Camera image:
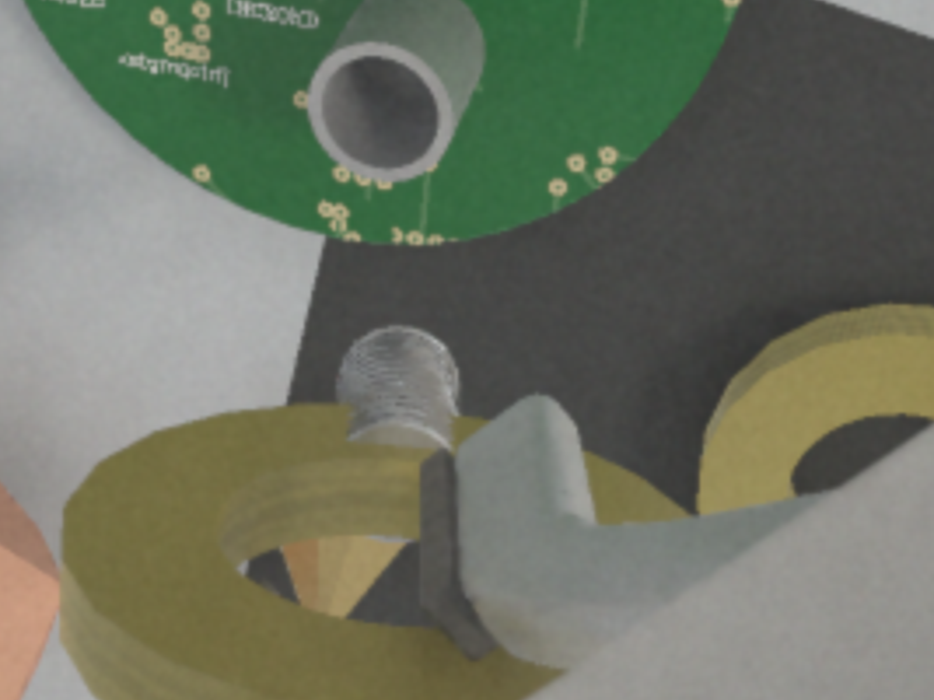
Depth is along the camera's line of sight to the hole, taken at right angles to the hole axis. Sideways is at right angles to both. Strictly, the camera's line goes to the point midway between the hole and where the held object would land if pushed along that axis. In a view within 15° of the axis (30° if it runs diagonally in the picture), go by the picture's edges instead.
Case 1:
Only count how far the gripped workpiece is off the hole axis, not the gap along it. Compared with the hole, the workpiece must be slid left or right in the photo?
Left
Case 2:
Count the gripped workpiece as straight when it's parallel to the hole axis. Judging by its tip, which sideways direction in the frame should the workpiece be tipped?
Right
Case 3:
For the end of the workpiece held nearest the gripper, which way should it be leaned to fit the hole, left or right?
left
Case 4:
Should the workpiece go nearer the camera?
Yes
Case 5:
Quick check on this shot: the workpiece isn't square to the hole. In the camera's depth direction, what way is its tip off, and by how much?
Away from the camera, 16°
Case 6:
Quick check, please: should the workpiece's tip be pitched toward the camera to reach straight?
Yes
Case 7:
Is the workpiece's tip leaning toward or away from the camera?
It's leaning away from the camera.
